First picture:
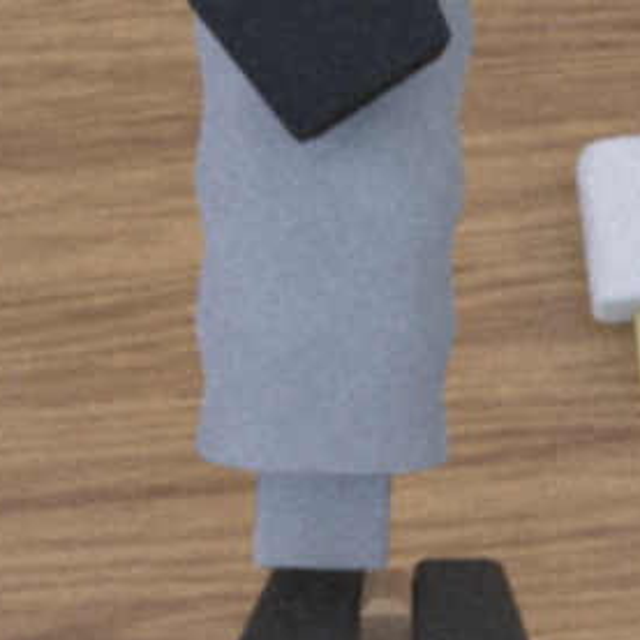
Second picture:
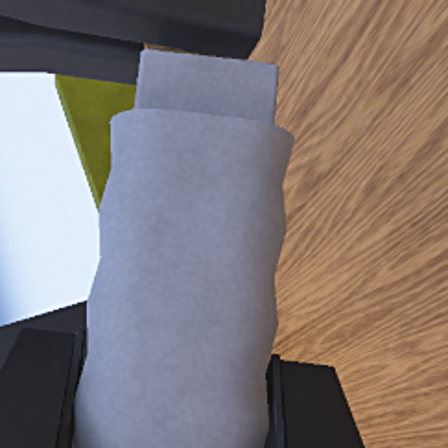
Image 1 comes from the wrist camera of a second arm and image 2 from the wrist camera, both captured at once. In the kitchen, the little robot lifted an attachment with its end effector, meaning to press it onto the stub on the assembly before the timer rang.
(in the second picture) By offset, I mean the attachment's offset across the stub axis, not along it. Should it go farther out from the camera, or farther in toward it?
Farther out from the camera, 6 mm.
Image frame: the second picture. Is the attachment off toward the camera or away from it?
toward
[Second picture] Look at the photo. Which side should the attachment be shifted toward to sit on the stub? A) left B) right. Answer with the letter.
A
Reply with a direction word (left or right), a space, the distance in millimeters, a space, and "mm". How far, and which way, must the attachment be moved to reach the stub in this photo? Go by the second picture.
left 4 mm
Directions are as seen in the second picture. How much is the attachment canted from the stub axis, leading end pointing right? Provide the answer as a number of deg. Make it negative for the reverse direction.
+1
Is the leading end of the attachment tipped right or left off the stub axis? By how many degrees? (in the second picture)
right, 1°
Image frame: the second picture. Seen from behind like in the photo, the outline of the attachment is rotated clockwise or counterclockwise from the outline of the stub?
counterclockwise
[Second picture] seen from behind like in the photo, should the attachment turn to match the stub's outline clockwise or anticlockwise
clockwise
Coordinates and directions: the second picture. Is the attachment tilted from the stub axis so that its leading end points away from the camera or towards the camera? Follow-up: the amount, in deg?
towards, 2°
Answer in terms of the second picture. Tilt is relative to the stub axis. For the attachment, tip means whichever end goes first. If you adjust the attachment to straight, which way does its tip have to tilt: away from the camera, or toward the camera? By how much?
Away from the camera, 2 degrees
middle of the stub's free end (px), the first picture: [387, 583]
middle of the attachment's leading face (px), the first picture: [319, 537]
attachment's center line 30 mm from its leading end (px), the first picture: [328, 210]
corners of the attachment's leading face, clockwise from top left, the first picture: [259, 507], [376, 510], [388, 571], [255, 569]
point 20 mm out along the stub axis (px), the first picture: [389, 369]
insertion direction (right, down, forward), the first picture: [-0.02, 0.95, 0.31]
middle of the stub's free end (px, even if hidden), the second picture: [180, 65]
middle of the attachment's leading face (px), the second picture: [206, 72]
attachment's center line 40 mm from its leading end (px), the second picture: [172, 373]
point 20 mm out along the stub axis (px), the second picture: [167, 201]
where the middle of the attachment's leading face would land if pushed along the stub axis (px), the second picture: [208, 48]
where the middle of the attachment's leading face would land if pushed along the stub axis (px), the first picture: [320, 572]
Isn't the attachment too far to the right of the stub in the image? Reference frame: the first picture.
No
